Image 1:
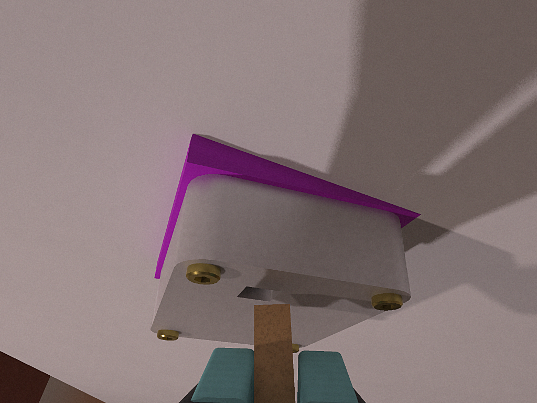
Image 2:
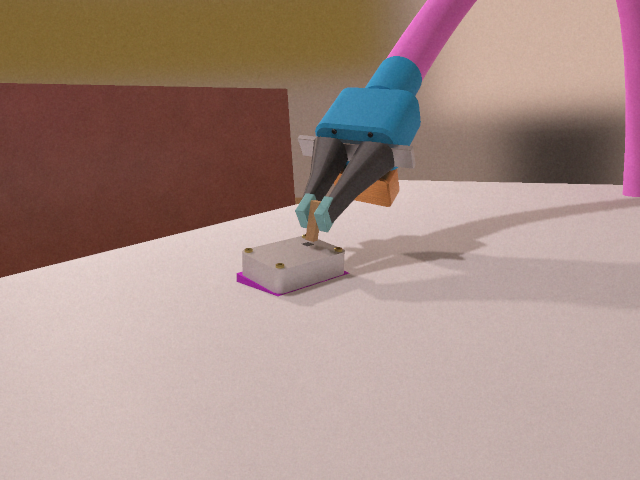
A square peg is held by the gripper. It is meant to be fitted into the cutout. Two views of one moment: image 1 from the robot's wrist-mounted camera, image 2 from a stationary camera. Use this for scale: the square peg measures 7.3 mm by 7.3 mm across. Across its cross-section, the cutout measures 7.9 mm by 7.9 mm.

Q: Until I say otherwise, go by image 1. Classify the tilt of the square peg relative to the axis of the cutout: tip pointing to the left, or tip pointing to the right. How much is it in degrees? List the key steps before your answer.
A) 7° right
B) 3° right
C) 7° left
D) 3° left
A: Tip at (272, 311)
10 mm back along its center line: (273, 360)
If it were straight, that would be at (270, 361)
The difference has a component of 2.8 px to the right
At about 5.04 px/mm, that's 2.8 / 5.04 = 0.6 mm
Its rear end leans asin(0.6 / 10) = 3° that way, so its tip points to the left
Final answer: D
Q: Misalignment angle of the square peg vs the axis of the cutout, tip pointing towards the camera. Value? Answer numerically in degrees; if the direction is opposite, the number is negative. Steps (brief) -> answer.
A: Tip at (272, 311)
10 mm back along its center line: (273, 360)
If it were straight, that would be at (270, 361)
The difference has a component of 1.2 px nearer to the camera
At about 0.86 px/mm, that's 1.2 / 0.86 = 1.4 mm
Its rear end leans asin(1.4 / 10) = 8° that way, so its tip points further from the camera
Final answer: -8
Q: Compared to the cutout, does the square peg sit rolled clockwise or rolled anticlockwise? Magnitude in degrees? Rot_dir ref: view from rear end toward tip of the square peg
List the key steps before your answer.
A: Across its tip, its midline runs from (255, 312) to (289, 311)
Matched to the cutout, that would run from (255, 309) to (288, 313)
So it's rolled about 20° anticlockwise
Final answer: Anticlockwise, 20°
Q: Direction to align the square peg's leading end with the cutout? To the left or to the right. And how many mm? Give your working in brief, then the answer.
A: Tip at (272, 311), cutout at (258, 294)
Gap along the axis ≈ 3.8 mm
Pushed straight in, it lands at (272, 294)
Its miss has a component of 14.1 px to the right
Scale that way ≈ 4.59 px/mm
Offset = 14.1 / 4.59 = 3.1 mm
Final answer: Left, 3.1 mm
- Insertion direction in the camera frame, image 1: [0.04, -0.86, 0.51]
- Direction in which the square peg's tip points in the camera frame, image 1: [-0.02, -0.78, 0.63]
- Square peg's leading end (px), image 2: (311, 240)
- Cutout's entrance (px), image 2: (307, 244)
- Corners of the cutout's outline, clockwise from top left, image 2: (300, 243), (308, 241), (314, 244), (307, 246)
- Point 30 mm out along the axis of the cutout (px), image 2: (308, 208)
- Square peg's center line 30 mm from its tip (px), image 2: (316, 203)
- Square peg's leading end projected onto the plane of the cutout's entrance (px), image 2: (311, 244)
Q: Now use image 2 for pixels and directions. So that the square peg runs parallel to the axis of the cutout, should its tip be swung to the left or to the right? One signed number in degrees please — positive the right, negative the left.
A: +7
